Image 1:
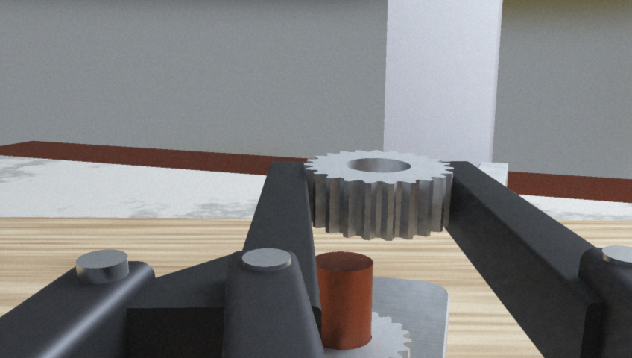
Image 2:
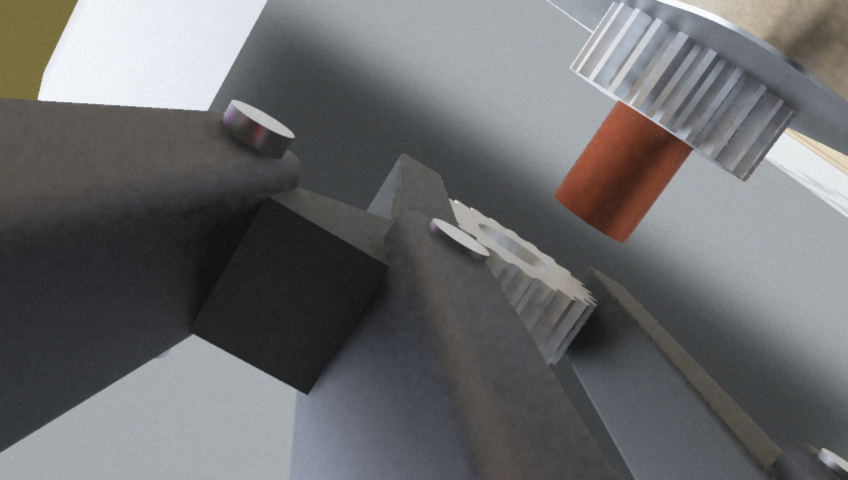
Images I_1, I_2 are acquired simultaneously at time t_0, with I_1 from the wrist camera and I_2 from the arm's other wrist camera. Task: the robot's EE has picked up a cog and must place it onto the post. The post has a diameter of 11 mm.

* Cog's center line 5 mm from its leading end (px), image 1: [377, 188]
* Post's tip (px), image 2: [588, 218]
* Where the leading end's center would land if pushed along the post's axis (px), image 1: [375, 260]
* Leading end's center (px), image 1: [376, 215]
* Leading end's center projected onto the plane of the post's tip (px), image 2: [551, 194]
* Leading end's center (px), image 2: [514, 247]
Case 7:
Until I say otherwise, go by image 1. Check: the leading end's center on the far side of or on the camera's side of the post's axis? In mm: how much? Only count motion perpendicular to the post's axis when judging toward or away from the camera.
0.7 mm to the far side
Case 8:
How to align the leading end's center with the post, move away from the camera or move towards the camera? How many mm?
0.7 mm towards
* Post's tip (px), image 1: [342, 261]
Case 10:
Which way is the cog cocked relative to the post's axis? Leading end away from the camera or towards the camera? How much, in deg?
3° away
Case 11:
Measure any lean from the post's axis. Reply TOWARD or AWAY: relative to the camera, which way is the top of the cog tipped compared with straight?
TOWARD
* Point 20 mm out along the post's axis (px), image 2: [502, 340]
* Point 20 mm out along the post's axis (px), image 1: [344, 149]
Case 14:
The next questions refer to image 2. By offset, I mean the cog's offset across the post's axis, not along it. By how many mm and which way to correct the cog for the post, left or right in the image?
5.6 mm right
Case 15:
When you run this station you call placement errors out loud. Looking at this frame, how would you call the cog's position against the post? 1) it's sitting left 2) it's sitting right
1
